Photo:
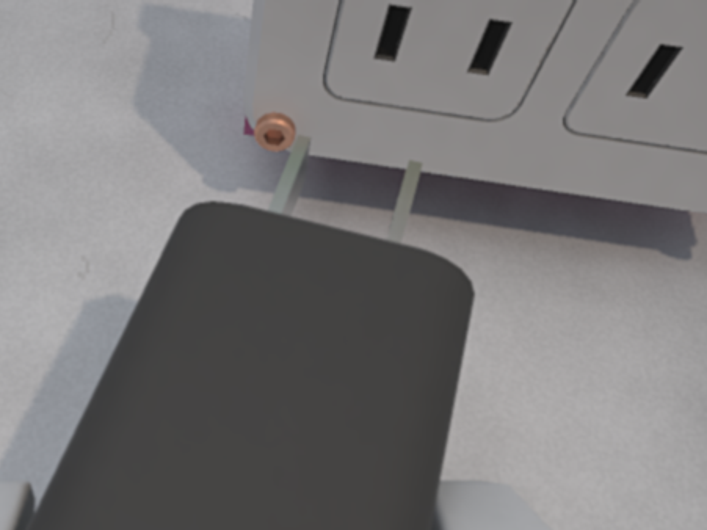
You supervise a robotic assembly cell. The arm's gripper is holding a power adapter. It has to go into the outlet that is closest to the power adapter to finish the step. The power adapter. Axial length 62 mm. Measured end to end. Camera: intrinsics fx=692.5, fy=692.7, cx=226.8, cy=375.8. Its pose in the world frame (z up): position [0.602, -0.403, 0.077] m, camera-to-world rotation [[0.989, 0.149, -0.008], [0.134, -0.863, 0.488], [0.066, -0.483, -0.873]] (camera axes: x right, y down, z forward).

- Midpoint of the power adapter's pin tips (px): (355, 167)
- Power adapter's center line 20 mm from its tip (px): (311, 300)
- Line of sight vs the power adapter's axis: 42 deg
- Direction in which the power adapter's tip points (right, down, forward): [0.31, -0.82, 0.48]
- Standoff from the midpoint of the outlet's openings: 0.023 m
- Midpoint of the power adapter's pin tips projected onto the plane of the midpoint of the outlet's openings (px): (363, 41)
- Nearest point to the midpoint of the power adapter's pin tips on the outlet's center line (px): (443, 169)
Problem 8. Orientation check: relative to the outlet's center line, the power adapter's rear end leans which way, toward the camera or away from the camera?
Toward
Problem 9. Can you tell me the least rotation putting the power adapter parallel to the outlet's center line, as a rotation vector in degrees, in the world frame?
[0, 0, 11]
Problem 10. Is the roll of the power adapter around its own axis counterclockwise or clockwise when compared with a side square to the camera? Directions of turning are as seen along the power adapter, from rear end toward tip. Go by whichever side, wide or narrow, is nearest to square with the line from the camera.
Counterclockwise
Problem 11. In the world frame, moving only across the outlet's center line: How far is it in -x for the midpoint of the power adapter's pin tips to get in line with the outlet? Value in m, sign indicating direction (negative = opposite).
-0.010
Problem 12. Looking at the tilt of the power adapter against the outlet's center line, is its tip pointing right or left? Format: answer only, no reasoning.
Right
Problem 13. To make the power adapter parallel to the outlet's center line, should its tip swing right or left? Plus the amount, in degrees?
10 deg left
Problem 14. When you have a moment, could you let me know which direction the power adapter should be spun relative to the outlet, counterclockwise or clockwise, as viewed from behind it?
Clockwise
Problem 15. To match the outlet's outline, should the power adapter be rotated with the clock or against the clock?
with
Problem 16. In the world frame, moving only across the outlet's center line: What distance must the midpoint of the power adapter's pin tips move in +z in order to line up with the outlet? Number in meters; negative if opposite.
0.002
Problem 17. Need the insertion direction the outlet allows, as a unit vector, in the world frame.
[0.00, 1.00, 0.00]
